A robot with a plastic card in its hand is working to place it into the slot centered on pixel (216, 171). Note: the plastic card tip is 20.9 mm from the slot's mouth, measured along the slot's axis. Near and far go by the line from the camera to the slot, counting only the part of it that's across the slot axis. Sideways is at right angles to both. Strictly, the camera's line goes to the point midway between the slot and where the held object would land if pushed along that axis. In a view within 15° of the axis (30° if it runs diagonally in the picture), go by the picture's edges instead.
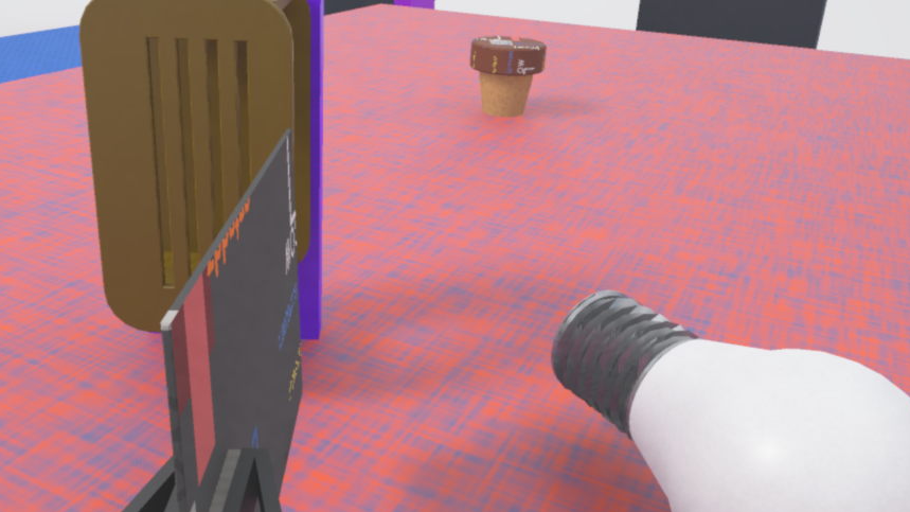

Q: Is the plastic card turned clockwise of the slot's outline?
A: No.
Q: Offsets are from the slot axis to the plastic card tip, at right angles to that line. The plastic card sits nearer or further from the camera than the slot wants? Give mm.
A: Further, 2.7 mm.
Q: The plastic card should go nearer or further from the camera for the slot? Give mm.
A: Nearer, 2.7 mm.
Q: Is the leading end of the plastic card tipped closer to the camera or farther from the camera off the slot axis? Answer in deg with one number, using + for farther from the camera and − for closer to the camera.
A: 4
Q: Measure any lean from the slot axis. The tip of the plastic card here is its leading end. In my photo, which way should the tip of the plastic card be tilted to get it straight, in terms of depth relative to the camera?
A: Toward the camera
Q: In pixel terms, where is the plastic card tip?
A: [295, 266]
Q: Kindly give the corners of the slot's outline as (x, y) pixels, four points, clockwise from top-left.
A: [205, 40], [216, 41], [226, 289], [216, 288]
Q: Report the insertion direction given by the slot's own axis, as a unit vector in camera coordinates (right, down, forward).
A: [0.03, -0.36, 0.93]
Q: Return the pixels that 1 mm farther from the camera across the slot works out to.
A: 4.4
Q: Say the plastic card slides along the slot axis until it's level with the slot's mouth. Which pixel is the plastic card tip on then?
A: [307, 225]
